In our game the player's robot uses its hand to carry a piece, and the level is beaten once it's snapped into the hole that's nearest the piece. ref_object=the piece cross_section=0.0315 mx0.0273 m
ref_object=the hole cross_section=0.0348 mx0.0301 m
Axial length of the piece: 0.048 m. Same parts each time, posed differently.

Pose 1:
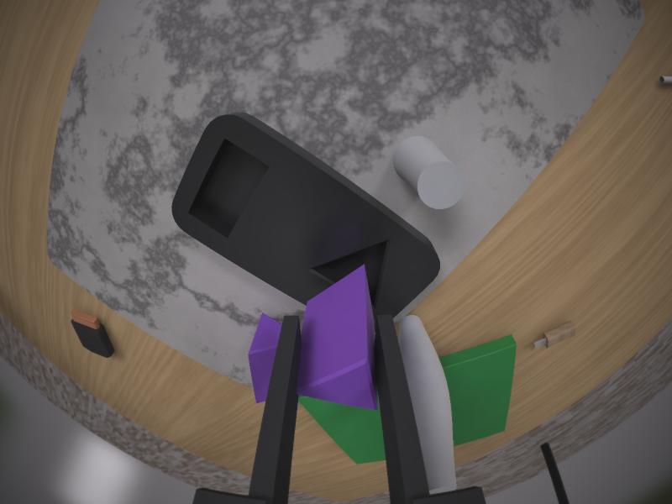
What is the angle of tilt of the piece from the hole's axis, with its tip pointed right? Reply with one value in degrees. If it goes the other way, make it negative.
1
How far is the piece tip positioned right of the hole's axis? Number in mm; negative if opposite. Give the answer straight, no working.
-4.1
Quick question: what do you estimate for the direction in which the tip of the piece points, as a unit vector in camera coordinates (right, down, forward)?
[0.05, -0.54, 0.84]

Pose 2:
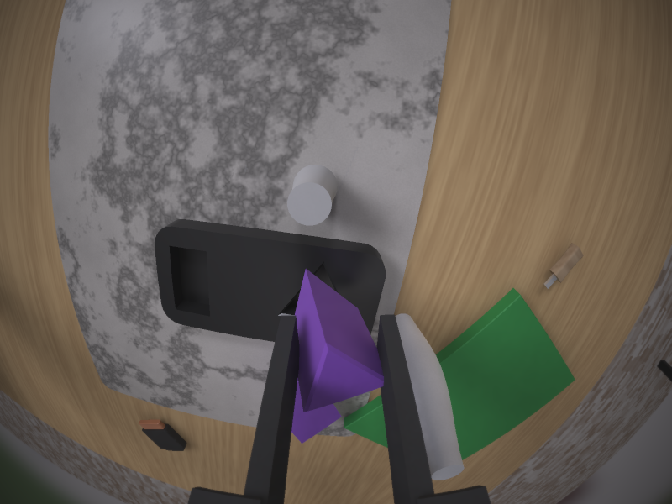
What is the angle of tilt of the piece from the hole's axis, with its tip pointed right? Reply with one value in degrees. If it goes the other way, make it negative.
-11
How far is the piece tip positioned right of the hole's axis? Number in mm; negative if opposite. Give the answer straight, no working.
0.1
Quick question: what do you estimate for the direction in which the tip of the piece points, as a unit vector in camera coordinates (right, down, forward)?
[-0.21, -0.40, 0.89]

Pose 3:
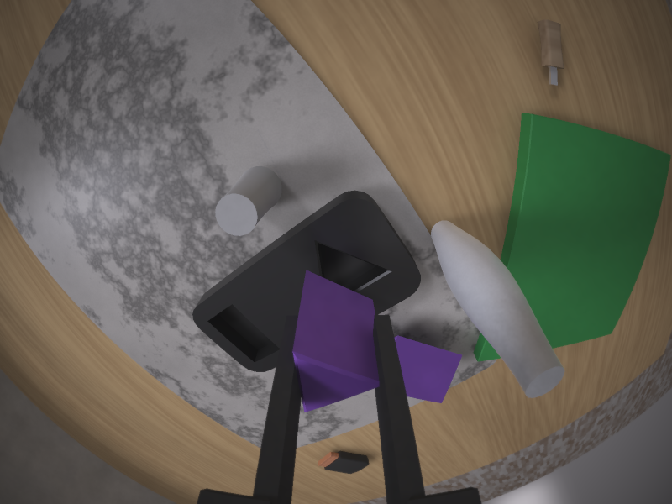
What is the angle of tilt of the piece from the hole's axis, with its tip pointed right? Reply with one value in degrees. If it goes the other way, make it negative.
0
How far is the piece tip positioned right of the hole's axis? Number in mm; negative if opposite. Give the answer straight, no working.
-6.1
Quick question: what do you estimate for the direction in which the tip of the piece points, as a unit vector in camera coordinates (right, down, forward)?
[0.00, -0.45, 0.89]

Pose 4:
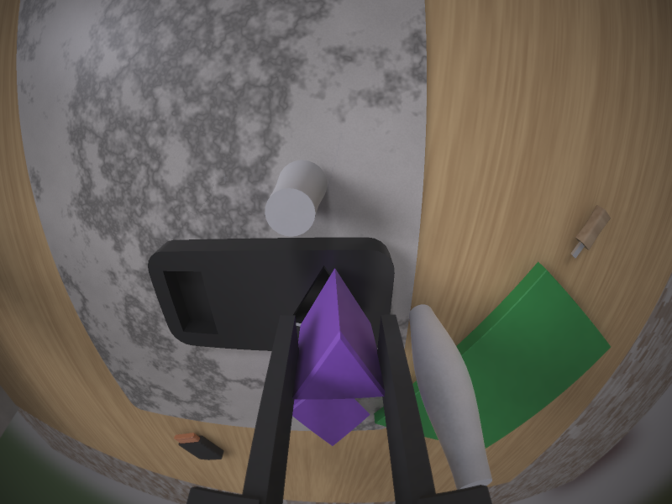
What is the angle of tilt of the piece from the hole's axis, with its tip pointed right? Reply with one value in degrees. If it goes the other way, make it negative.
-2
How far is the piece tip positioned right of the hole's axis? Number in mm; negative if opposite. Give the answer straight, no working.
4.3
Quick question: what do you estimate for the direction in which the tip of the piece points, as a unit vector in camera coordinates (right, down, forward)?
[-0.04, -0.33, 0.94]

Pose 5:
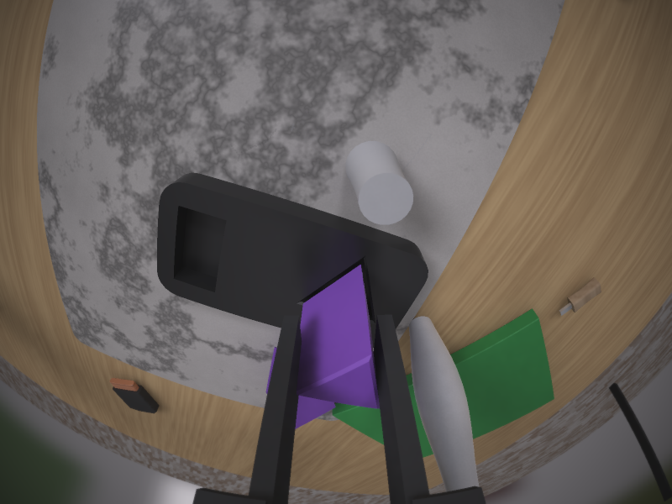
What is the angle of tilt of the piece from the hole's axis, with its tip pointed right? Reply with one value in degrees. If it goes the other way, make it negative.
0
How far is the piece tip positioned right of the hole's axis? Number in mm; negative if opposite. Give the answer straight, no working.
-0.6
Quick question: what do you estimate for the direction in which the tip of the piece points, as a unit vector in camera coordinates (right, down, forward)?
[0.00, -0.52, 0.86]

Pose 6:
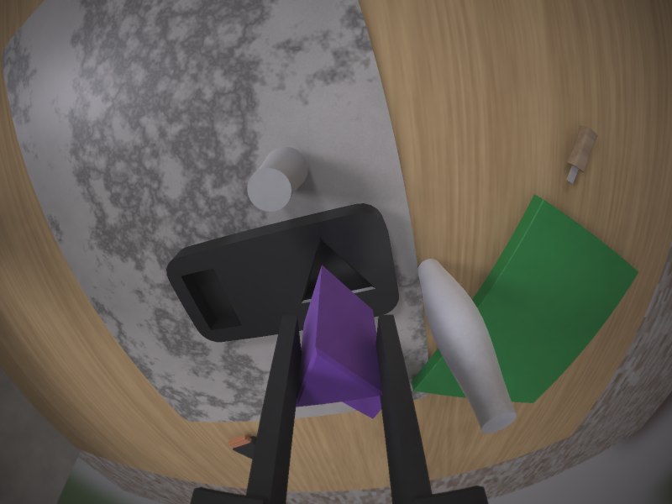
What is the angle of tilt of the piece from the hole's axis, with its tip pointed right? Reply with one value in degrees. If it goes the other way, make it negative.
0
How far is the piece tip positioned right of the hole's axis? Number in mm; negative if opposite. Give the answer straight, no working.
0.4
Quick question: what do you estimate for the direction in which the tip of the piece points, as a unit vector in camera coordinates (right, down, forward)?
[0.00, -0.46, 0.89]

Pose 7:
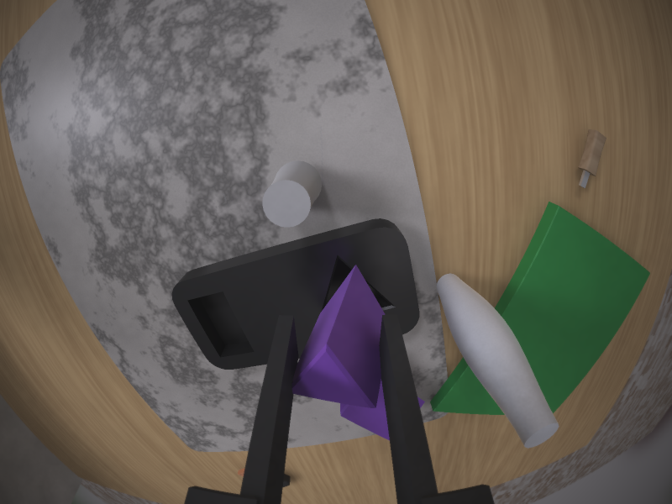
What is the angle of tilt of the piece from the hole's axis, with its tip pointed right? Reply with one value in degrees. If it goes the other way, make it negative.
15
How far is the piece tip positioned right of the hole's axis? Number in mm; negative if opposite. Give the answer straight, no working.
2.0
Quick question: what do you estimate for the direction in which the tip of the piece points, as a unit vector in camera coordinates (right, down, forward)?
[0.23, -0.45, 0.87]

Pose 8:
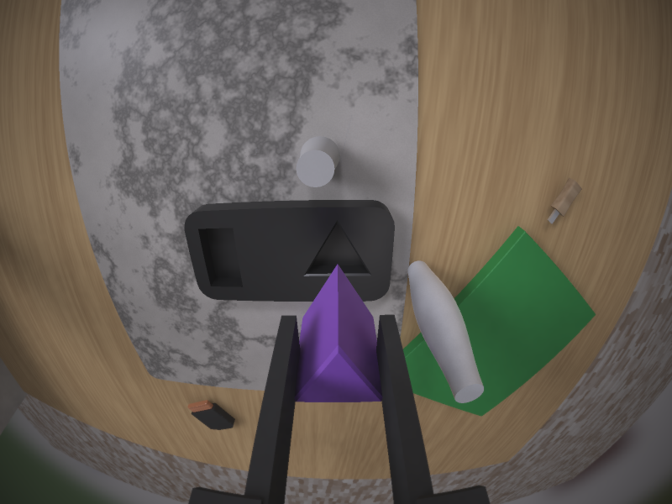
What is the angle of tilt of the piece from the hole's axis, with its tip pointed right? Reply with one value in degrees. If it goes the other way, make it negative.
0
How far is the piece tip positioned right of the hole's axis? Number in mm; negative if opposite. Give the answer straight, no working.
0.0
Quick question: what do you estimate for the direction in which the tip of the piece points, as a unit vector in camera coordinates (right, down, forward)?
[0.00, -0.45, 0.89]
